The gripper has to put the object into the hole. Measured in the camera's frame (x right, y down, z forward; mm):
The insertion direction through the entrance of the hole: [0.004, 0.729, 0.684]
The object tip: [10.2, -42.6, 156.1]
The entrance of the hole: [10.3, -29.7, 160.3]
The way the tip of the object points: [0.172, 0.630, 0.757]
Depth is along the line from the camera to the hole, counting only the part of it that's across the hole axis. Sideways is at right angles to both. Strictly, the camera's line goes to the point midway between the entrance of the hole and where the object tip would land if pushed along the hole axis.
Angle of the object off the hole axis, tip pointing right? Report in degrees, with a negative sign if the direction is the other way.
9

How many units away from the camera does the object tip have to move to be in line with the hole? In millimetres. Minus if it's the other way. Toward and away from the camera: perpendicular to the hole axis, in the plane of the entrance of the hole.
-6

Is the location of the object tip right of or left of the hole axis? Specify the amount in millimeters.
1 mm left

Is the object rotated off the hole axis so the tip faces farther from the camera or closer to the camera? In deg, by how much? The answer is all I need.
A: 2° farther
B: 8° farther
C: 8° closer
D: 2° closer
B
